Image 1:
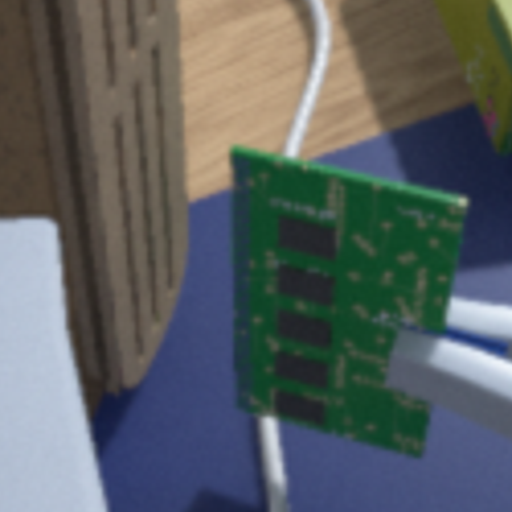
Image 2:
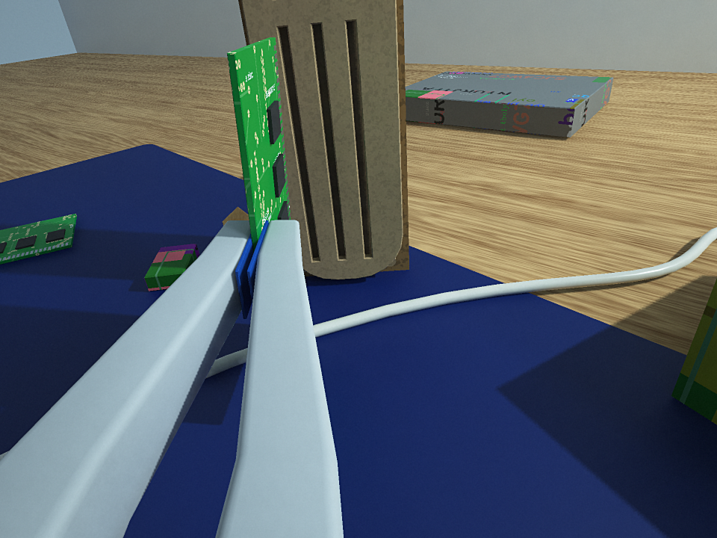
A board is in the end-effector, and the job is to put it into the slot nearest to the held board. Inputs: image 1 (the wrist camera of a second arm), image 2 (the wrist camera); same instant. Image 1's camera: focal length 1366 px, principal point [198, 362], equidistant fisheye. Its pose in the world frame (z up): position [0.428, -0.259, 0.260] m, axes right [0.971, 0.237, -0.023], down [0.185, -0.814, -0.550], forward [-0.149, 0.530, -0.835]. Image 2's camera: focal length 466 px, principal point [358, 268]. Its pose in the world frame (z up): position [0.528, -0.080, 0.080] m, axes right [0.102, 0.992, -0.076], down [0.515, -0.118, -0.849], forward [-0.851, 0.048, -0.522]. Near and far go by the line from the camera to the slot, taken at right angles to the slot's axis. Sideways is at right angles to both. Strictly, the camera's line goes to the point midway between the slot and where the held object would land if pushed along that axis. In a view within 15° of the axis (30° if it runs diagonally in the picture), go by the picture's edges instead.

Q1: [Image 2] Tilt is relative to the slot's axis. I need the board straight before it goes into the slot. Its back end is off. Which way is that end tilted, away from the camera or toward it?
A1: Toward the camera.

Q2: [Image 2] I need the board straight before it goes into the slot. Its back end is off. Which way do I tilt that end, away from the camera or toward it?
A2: Away from the camera.

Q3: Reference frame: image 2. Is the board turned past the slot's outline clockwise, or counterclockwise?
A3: clockwise

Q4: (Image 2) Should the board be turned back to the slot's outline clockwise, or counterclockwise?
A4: counterclockwise

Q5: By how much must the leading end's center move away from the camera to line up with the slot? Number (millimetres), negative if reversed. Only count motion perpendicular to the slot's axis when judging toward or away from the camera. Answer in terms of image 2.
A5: -1.1

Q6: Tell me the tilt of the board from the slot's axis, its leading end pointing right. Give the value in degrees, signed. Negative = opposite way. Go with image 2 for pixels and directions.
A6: 1

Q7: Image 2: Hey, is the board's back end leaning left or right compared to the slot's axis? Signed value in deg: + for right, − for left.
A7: -1
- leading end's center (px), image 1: [233, 290]
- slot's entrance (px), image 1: [130, 252]
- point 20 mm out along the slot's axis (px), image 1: [217, 276]
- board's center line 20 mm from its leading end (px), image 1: [324, 313]
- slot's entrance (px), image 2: [301, 159]
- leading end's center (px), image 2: [285, 186]
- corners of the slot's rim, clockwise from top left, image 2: [278, 30], [287, 29], [319, 259], [312, 260]
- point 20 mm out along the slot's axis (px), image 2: [294, 180]
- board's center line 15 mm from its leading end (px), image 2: [277, 204]
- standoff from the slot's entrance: 24.4 mm
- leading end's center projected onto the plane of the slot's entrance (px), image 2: [294, 160]
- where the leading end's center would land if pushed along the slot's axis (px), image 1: [126, 261]
